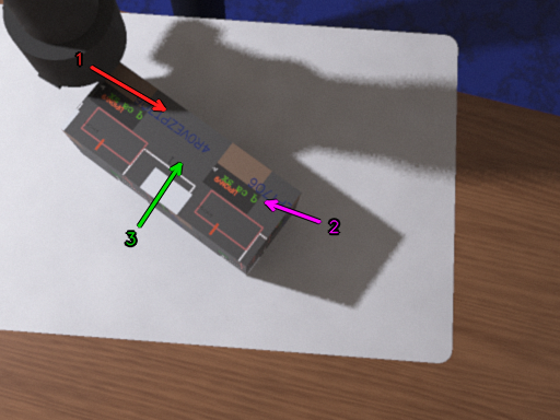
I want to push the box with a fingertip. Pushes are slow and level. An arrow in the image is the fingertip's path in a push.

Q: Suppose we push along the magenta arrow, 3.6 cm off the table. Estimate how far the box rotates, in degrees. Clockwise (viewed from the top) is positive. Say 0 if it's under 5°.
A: 0

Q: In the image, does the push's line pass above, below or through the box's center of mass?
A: Through it

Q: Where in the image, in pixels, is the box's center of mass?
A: (184, 171)

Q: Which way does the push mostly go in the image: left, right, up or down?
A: left
